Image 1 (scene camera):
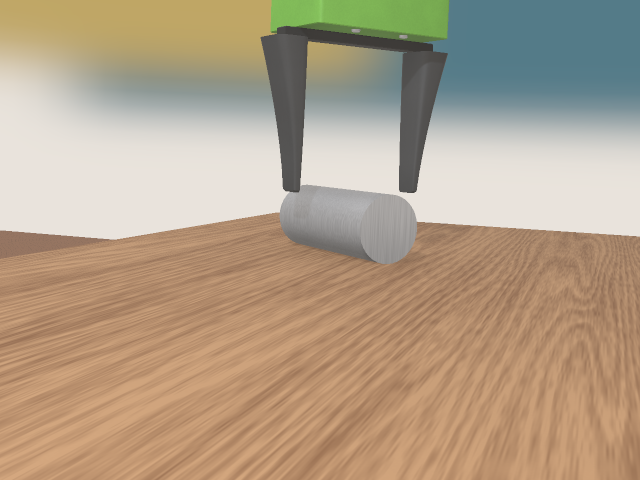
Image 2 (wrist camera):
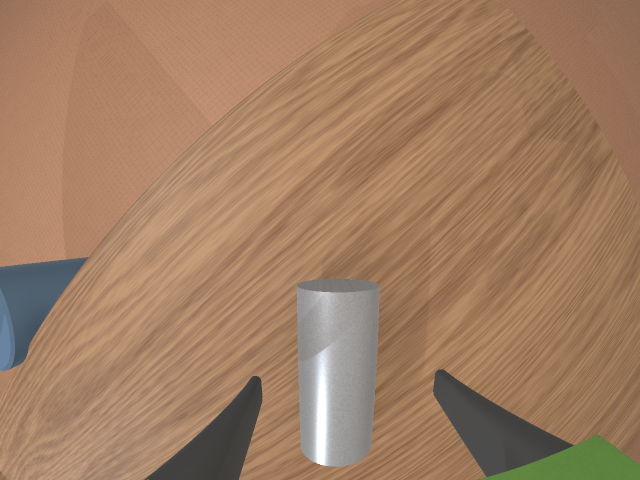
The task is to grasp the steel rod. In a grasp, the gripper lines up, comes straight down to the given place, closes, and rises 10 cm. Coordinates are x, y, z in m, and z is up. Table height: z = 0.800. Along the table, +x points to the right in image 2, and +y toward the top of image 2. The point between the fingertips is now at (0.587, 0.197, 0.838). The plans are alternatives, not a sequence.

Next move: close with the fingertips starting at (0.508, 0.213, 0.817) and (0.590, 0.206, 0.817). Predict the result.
A finger hits the steel rod on the way in.

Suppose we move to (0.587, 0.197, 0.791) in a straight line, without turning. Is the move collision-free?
No.

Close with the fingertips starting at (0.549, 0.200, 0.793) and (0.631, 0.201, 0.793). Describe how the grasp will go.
A finger hits the table on the way in.

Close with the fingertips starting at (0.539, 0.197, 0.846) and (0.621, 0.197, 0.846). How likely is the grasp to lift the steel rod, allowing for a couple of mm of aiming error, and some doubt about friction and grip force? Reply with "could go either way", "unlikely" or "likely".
unlikely

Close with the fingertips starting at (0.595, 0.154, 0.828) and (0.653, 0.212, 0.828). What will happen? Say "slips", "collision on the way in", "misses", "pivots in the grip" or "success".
collision on the way in

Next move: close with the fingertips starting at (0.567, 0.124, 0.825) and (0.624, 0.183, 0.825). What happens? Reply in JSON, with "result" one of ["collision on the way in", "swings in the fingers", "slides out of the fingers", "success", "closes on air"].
{"result": "slides out of the fingers"}

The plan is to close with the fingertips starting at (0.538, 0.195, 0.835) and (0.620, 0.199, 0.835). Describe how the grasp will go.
It slips out of the fingers as they lift.
